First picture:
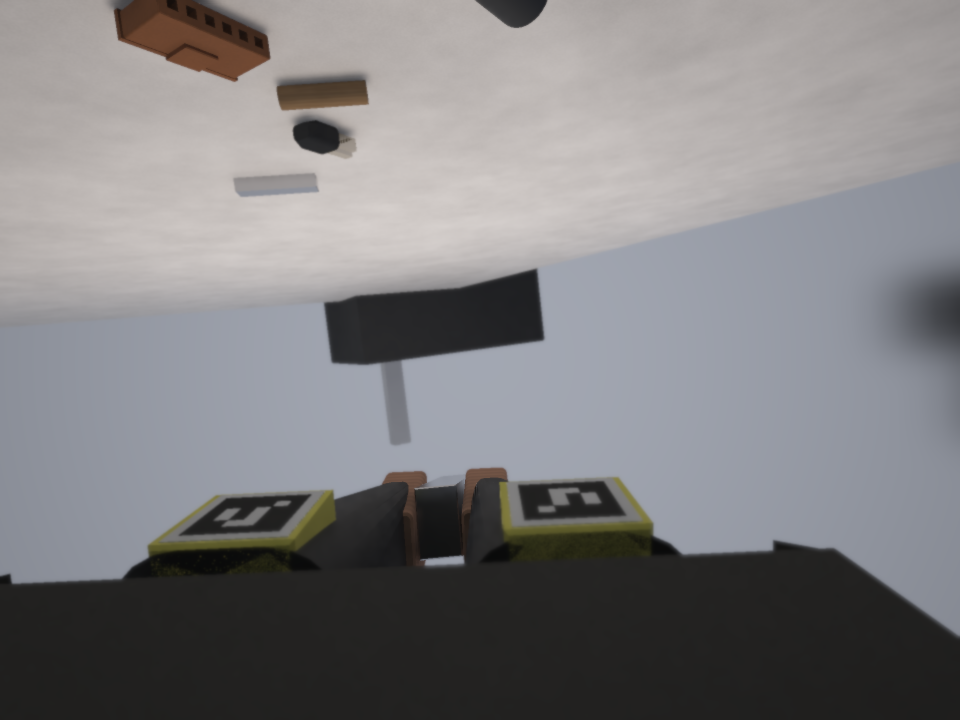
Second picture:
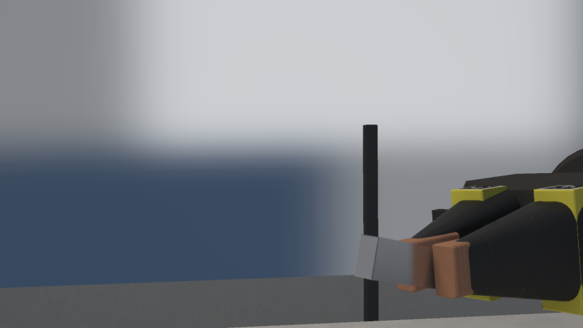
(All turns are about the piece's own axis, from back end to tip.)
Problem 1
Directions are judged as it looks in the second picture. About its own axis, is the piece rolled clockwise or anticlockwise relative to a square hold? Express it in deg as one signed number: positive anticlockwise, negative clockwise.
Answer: -3
